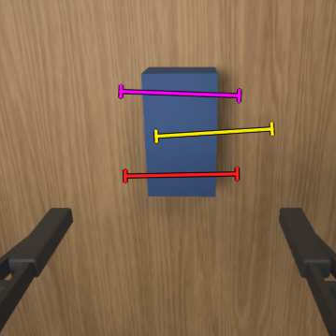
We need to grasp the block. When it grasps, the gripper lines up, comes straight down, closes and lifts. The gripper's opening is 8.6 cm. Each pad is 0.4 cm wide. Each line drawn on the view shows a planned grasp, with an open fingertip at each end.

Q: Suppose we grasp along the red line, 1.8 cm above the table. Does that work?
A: Yes
